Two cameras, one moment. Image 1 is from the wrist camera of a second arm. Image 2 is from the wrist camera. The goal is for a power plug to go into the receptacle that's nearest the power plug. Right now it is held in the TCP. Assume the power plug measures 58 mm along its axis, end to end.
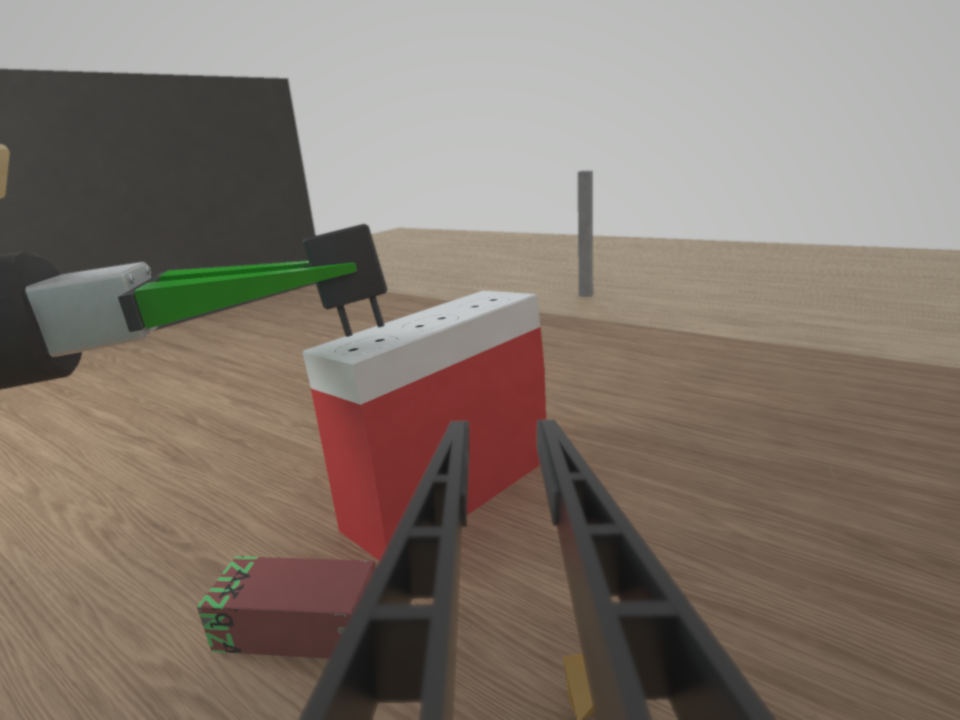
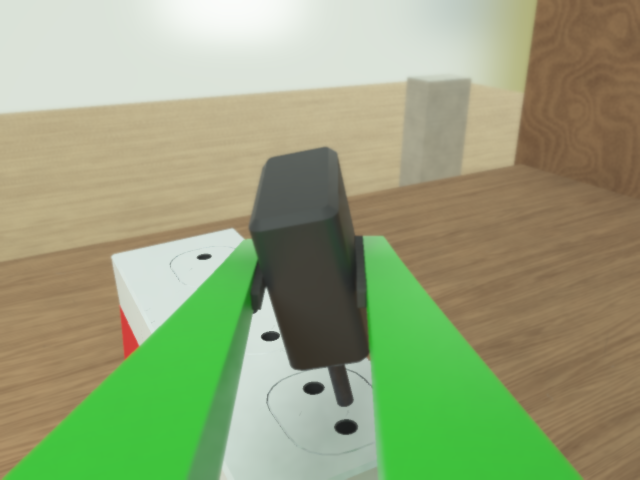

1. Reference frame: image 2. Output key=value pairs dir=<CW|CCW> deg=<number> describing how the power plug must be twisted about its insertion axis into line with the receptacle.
dir=CCW deg=28

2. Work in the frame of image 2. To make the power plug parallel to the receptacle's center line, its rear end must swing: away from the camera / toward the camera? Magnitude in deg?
Away, 5°

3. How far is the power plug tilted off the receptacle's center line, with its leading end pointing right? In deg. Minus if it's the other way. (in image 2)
10
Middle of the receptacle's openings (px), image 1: (366, 344)
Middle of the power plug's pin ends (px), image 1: (365, 331)
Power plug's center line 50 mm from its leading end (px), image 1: (339, 246)
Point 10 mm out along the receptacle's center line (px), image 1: (363, 328)
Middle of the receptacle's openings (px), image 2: (329, 406)
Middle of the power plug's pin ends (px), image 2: (345, 377)
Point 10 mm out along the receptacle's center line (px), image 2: (327, 375)
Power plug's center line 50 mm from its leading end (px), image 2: (303, 212)
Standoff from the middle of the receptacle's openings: 9.1 mm
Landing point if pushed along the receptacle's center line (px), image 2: (345, 405)
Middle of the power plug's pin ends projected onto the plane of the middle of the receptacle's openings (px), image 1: (368, 346)
